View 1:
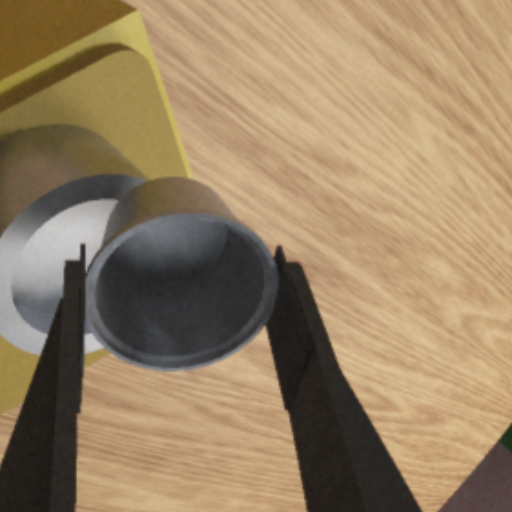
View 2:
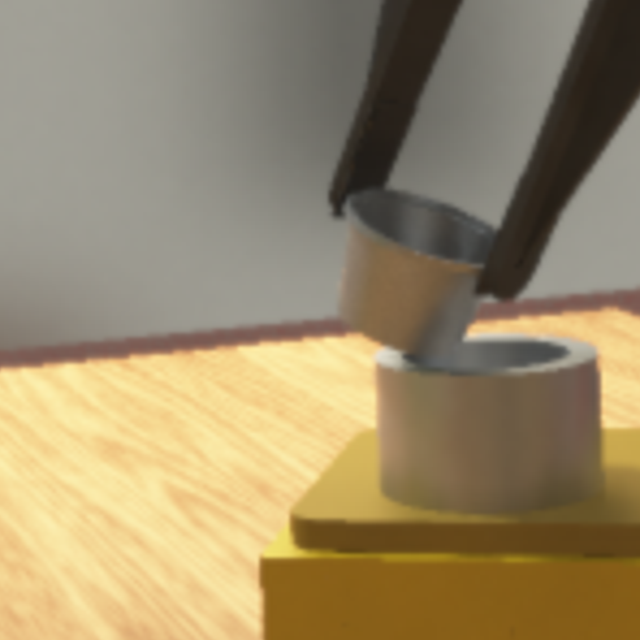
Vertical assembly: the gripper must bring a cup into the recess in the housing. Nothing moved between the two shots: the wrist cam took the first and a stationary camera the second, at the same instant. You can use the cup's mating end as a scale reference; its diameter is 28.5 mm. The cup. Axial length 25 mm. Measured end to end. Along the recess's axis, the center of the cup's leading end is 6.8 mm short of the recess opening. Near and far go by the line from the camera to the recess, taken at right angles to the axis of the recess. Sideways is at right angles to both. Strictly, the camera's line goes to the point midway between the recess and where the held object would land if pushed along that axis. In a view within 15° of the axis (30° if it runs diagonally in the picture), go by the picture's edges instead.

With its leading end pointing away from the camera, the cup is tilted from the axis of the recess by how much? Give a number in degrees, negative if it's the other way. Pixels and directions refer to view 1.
14

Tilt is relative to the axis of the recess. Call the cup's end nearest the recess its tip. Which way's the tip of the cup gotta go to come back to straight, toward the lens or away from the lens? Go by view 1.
Toward

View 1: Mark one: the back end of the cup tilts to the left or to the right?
left

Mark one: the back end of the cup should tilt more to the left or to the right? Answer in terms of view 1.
right
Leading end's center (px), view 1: (168, 232)
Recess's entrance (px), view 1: (89, 271)
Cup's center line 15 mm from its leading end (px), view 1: (176, 270)
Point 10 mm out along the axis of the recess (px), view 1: (107, 295)
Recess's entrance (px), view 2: (486, 353)
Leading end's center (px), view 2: (398, 326)
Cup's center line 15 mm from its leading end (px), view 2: (417, 265)
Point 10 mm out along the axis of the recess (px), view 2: (484, 308)
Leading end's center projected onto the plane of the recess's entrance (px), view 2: (399, 357)
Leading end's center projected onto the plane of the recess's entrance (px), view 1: (154, 218)
